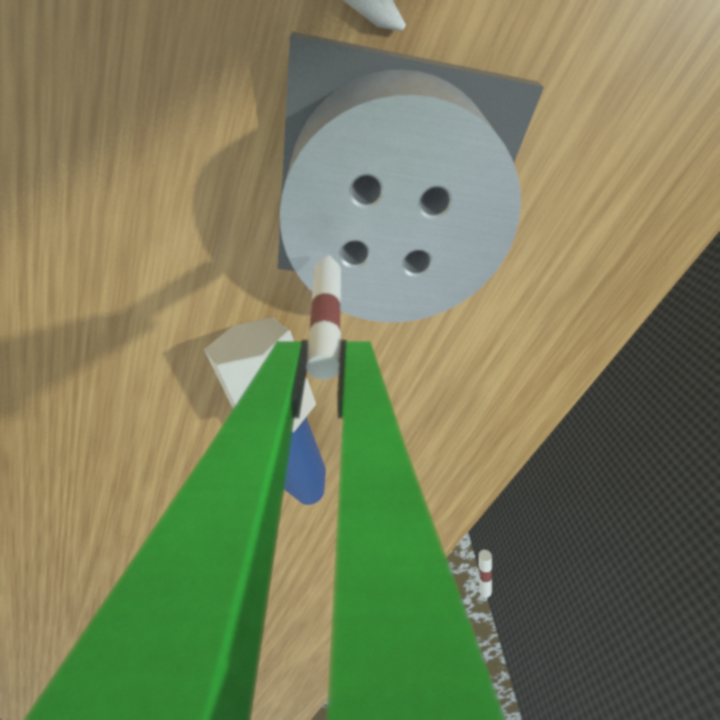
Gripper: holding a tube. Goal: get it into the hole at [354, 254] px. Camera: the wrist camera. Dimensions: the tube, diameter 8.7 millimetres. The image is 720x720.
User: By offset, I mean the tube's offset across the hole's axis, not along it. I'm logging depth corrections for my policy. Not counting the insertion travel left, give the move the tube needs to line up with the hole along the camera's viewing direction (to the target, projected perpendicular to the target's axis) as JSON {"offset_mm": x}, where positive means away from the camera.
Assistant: {"offset_mm": 2.1}

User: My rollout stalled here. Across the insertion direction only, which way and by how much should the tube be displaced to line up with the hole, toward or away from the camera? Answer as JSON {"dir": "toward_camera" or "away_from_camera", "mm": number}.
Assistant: {"dir": "away_from_camera", "mm": 2.1}

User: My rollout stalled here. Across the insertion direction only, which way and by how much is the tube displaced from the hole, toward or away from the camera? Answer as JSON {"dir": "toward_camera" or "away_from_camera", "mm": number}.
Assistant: {"dir": "toward_camera", "mm": 2.1}

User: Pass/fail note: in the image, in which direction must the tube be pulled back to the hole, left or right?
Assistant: Right

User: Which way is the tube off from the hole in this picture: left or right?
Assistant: left

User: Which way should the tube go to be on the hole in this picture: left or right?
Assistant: right
